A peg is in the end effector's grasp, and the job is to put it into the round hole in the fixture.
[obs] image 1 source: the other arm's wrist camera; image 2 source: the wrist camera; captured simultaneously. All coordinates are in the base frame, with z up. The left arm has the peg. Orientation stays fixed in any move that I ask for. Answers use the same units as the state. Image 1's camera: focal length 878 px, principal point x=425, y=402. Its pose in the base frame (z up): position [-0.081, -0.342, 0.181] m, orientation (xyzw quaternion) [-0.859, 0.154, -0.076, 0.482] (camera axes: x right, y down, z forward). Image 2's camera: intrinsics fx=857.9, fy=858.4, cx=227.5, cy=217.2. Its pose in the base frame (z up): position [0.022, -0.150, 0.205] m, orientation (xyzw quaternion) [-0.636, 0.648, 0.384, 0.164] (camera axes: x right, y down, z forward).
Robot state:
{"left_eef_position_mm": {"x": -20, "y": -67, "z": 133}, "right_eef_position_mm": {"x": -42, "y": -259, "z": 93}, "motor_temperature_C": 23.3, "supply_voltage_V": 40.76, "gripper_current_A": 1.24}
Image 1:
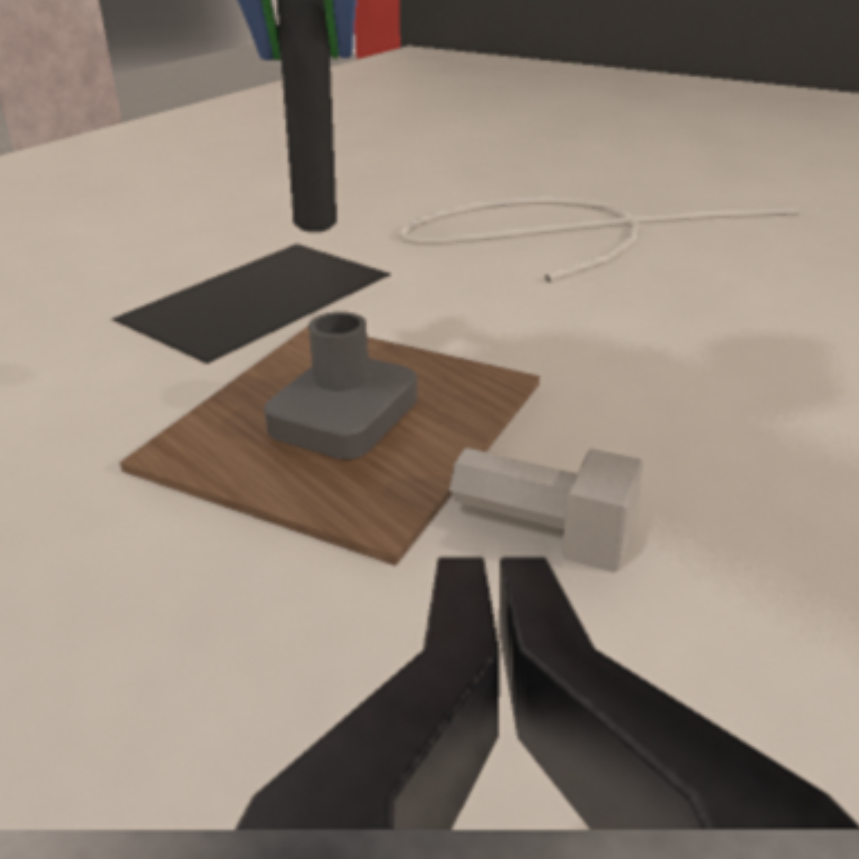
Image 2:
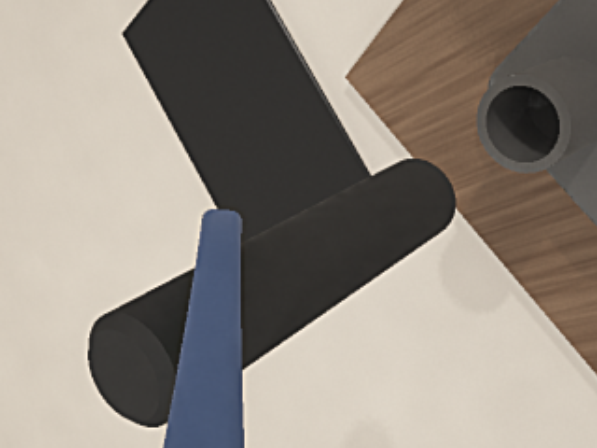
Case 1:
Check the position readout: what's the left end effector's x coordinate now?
-20
